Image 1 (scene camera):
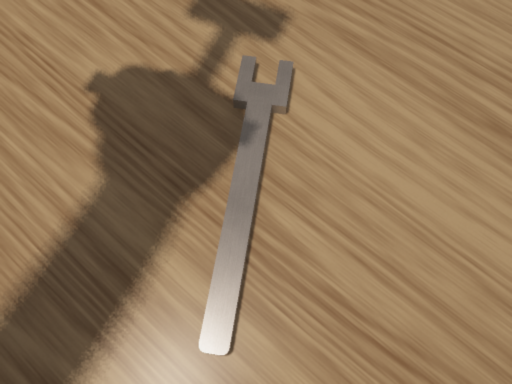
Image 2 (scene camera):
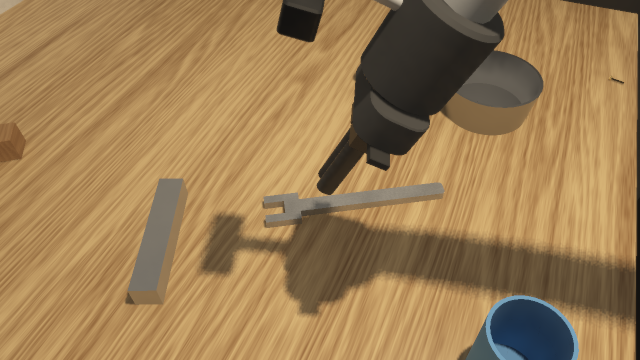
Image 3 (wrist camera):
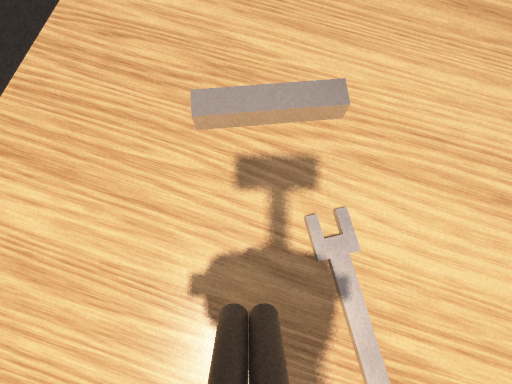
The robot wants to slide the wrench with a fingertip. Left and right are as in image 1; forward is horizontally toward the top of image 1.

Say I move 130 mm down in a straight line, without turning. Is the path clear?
Yes
